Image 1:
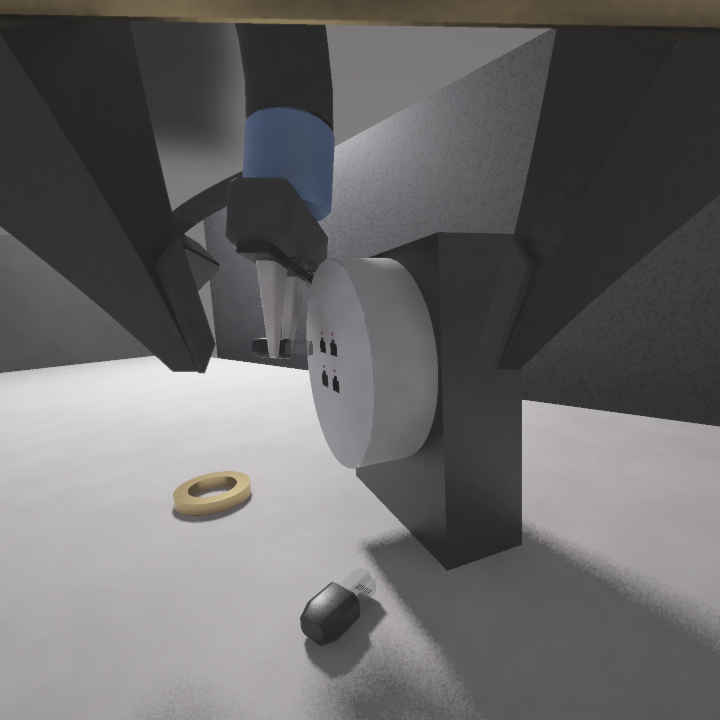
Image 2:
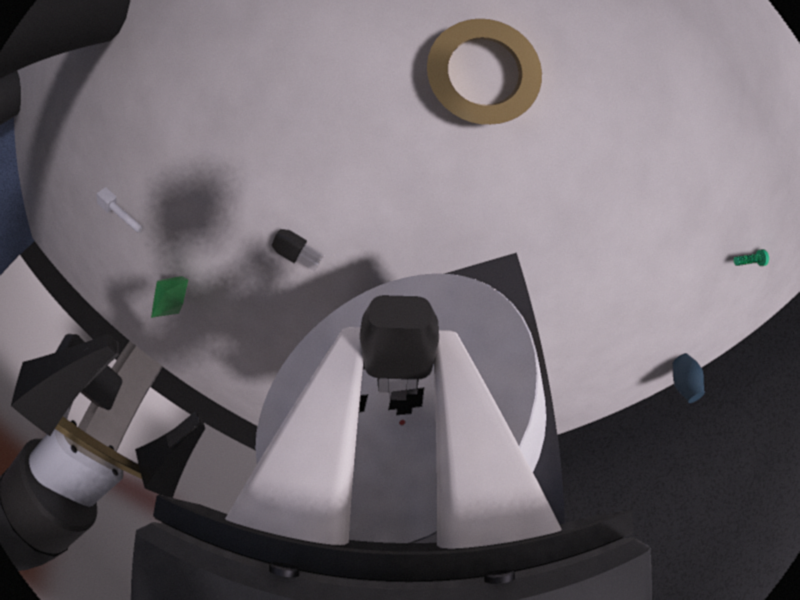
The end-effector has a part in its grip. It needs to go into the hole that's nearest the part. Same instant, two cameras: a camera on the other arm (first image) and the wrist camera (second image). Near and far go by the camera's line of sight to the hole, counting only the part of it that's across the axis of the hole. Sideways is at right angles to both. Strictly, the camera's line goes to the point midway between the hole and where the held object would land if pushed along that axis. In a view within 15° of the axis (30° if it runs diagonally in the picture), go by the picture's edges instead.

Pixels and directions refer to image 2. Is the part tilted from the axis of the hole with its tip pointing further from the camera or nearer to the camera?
further

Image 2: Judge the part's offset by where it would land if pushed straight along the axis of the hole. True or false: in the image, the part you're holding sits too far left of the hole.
False

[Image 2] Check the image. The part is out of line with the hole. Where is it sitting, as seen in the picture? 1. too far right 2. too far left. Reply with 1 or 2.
1

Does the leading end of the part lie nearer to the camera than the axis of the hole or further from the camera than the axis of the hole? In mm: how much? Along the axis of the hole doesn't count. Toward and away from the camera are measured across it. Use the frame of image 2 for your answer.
further, 0.5 mm

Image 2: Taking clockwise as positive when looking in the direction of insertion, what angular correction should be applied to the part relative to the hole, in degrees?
5°

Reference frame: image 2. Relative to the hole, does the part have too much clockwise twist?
No.
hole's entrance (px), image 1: (322, 346)
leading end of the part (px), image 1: (310, 349)
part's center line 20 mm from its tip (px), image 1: (279, 348)
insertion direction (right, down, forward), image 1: [0.93, -0.10, 0.36]
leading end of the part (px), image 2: (397, 383)
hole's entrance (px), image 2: (406, 398)
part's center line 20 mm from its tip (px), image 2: (399, 349)
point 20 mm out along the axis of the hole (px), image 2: (374, 365)
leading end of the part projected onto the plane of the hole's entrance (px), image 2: (408, 395)
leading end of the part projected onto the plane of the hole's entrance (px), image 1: (322, 348)
